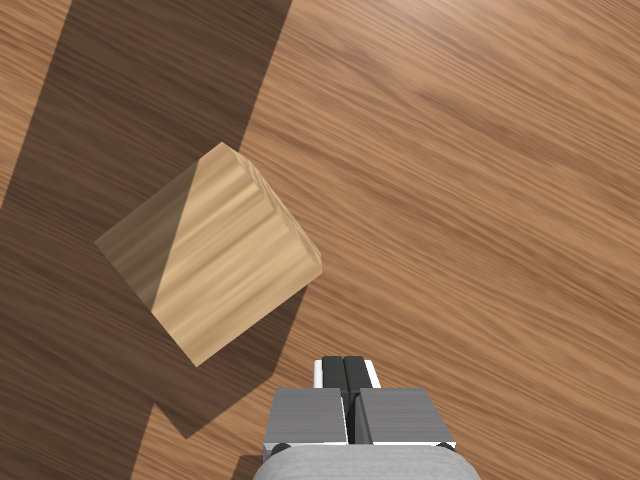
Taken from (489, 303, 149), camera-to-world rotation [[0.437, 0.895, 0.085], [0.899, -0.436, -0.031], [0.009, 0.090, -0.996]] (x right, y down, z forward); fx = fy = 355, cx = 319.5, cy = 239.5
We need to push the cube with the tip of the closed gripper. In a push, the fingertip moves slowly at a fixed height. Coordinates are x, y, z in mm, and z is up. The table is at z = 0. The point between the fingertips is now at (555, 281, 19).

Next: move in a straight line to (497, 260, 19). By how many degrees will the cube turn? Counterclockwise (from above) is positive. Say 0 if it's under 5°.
-37

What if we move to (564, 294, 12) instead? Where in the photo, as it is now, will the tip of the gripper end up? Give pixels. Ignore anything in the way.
(378, 384)

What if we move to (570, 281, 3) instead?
(354, 398)

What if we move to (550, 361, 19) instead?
(529, 285)

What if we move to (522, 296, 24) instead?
(338, 297)

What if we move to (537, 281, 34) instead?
(322, 364)

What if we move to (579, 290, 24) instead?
(392, 439)
